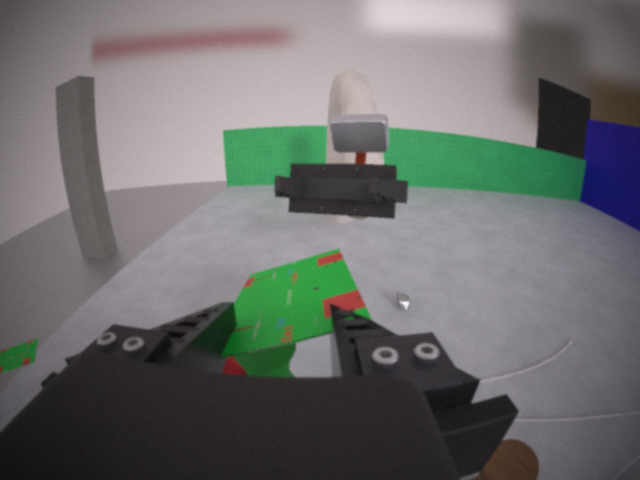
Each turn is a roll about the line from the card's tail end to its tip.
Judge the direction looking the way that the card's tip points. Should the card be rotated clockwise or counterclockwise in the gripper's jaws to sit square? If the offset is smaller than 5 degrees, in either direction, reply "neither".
clockwise
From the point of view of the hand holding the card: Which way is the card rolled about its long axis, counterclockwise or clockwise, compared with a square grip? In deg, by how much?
counterclockwise, 15.7 degrees
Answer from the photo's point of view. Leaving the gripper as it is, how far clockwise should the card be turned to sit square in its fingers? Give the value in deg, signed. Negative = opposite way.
15.7
